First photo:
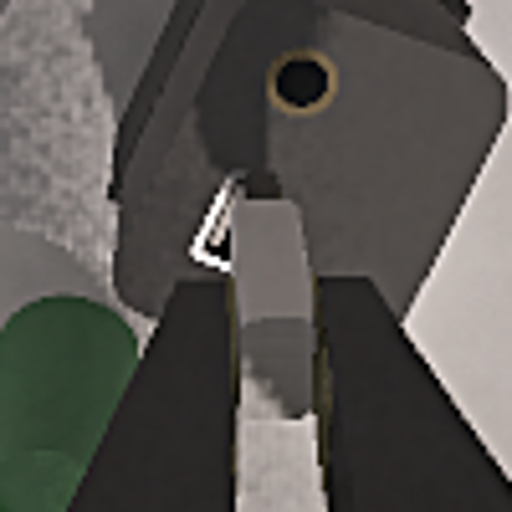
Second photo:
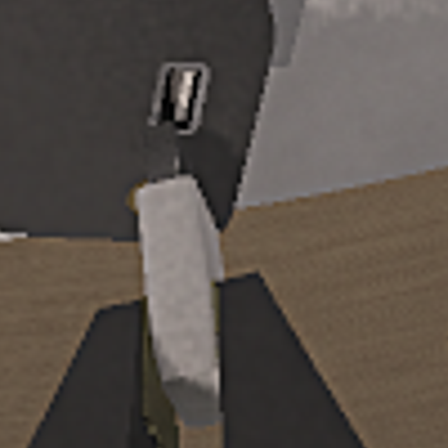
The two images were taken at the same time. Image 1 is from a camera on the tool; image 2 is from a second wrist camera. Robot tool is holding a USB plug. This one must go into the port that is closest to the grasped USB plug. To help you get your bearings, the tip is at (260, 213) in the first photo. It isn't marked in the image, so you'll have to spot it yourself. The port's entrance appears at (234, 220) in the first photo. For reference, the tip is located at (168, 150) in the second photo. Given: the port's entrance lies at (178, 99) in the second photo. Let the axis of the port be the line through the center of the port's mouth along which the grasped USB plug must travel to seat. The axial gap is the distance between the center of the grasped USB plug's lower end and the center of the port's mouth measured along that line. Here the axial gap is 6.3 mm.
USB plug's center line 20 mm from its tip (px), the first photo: (267, 275)
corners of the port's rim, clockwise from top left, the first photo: (236, 176), (270, 188), (232, 263), (198, 251)
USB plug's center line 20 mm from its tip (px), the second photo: (182, 254)
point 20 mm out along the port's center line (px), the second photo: (192, 198)
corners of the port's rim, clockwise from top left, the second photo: (167, 67), (202, 69), (189, 129), (156, 128)
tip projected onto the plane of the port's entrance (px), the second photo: (165, 120)
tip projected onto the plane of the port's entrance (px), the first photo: (257, 196)
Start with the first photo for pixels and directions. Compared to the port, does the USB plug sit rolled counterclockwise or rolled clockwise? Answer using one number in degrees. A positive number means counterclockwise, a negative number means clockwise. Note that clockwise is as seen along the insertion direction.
+23.4
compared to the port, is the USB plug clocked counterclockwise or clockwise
counterclockwise
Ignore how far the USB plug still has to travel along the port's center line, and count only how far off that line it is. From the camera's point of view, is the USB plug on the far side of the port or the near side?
The near side
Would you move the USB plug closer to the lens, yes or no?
No
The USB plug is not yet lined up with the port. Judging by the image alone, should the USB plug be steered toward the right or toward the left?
Toward the left
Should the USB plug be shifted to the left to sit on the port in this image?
Yes
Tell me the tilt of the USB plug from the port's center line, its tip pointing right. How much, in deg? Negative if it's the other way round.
+0.8
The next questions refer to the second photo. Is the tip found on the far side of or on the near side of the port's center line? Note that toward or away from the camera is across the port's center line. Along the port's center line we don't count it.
far side
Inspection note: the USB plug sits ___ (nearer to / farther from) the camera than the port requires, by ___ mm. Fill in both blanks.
Farther from, 4.1 mm
